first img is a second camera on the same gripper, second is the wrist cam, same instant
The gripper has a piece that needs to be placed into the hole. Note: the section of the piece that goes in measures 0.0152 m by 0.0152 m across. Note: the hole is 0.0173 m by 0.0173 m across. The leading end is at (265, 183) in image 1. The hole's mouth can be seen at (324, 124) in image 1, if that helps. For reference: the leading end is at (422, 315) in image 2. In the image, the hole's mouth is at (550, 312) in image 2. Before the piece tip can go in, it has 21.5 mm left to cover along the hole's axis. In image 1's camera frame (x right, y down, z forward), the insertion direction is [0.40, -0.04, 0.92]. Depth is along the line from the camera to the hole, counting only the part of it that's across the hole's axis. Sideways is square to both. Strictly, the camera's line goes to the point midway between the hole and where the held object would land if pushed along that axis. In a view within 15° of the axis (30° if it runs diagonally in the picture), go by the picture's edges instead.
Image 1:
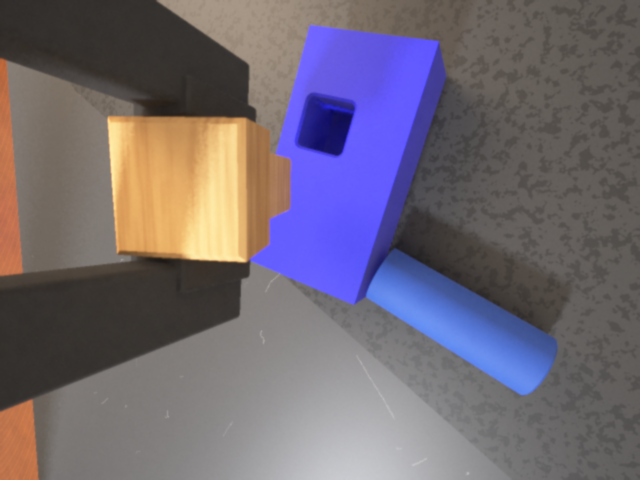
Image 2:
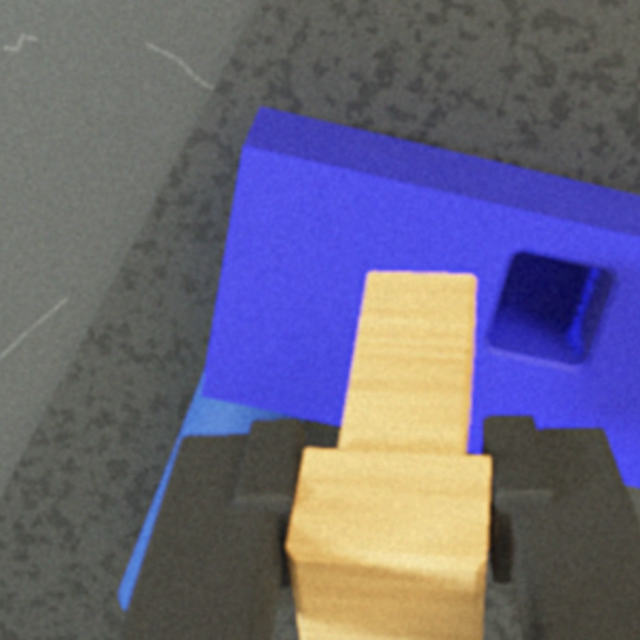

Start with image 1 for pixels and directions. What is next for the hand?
Swing the piece's back end 18 degrees away from the camera, pivoting on its leading end. Turn it 14 degrees clockwise, as seen from its back end. Shift the piece 23.2 mm up in the image and 0.9 mm toward the camera. Then slide it straight in.
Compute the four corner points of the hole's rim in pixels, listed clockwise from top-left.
(309, 93), (356, 103), (340, 156), (295, 144)
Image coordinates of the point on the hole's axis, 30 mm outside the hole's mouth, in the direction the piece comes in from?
(279, 96)
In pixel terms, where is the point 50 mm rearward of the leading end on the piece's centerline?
(185, 189)
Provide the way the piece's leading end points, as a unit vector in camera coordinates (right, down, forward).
[0.11, -0.17, 0.98]
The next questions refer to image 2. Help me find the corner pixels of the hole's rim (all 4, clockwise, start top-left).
(514, 250), (618, 274), (584, 370), (485, 348)
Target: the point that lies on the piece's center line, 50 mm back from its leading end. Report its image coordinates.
(390, 595)
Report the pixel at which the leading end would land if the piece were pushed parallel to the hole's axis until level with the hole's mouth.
(417, 265)
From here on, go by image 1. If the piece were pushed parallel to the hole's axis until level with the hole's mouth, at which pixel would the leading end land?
(298, 189)
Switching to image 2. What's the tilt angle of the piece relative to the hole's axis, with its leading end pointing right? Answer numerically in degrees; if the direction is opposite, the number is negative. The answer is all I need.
+10
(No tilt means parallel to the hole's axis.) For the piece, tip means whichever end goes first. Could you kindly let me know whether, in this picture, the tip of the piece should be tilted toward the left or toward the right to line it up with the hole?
The tip should be tilted toward the left.
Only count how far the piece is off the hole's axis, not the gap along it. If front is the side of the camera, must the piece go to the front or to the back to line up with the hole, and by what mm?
To the back, 13.1 mm.
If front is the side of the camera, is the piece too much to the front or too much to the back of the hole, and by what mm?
Too much to the front, 13.1 mm.
